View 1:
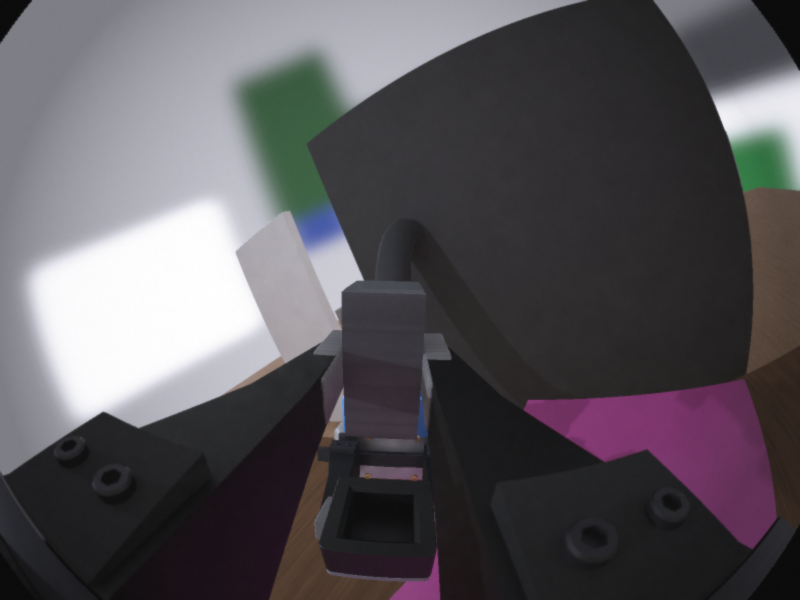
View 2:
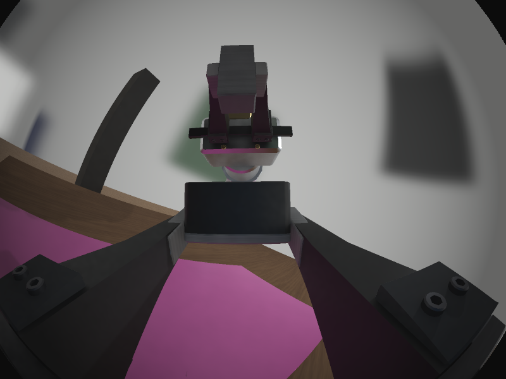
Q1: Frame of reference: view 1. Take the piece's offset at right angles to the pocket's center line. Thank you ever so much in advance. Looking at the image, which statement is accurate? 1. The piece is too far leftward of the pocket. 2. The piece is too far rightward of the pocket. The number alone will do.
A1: 2
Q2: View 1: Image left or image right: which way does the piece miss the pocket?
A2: Image right
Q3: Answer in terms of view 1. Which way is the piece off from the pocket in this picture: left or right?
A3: right
